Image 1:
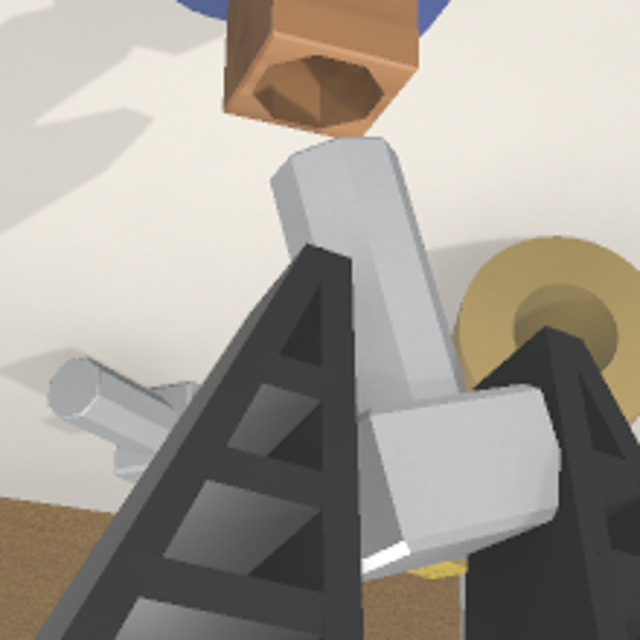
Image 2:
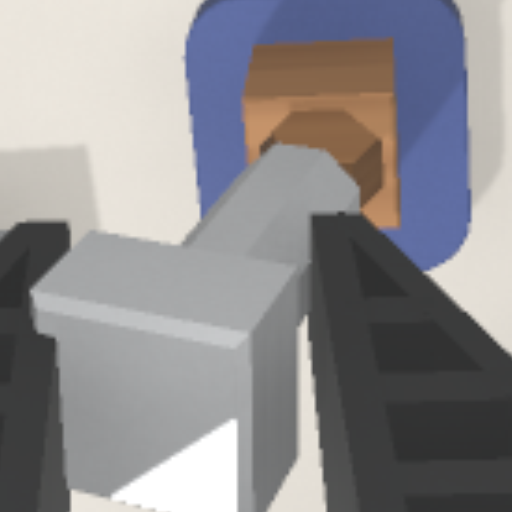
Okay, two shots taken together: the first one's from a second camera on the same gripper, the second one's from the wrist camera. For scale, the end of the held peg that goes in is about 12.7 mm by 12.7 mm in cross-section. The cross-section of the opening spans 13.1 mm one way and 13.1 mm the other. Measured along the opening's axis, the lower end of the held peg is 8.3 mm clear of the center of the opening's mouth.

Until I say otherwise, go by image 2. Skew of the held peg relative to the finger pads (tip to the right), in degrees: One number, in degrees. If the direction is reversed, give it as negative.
23
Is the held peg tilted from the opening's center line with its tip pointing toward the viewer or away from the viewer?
toward
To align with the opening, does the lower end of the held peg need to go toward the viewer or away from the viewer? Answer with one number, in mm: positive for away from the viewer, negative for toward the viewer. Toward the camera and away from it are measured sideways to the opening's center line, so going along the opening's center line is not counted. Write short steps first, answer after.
Image 2: tip at (302, 200), opening at (321, 165)
Image 1: tip at (333, 164), opening at (318, 93)
Let g be the gap along the axis, d the offset away from image 2's camera, and s the offset to the right in image 2
s ≈ -1.7 mm
In image 2 it looks 3.8 mm out along the axis: 0.43 g + 0.9 d + 0.01 s = 3.8
In image 1 it looks 7.2 mm out along the axis: 0.84 g - 0.48 d - 0.27 s = 7.2
Solving: g = 8.2 mm, d = 0.3 mm
Final answer: -0.3
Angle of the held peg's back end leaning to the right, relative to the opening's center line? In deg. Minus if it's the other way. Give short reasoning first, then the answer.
Tip at (302, 200)
30 mm back along its center line: (190, 348)
If it were straight, that would be at (284, 356)
The difference has a component of 95.1 px to the left
At about 11.56 px/mm, that's 95.1 / 11.56 = 8.2 mm
Its back end leans asin(8.2 / 30) = 16° that way, so its tip points to the right
Final answer: -16
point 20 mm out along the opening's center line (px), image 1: (316, 263)
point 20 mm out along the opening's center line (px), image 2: (313, 254)
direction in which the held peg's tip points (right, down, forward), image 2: [0.39, -0.38, 0.84]
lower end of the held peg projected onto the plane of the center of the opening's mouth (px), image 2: (306, 166)
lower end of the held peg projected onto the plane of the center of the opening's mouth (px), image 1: (333, 96)
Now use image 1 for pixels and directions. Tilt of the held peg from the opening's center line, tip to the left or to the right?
left
